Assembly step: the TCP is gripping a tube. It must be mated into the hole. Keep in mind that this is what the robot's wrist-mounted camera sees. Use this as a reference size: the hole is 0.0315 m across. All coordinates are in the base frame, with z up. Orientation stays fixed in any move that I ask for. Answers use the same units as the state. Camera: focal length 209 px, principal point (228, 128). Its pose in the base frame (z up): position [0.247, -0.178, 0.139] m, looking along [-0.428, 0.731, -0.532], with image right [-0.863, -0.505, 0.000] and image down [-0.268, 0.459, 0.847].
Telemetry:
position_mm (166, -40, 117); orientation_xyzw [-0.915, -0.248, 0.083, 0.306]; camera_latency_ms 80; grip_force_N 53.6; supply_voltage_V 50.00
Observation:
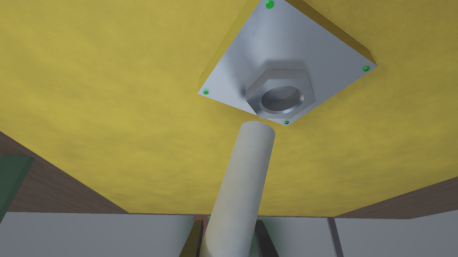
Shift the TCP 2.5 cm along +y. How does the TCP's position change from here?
(0, 25, 0)
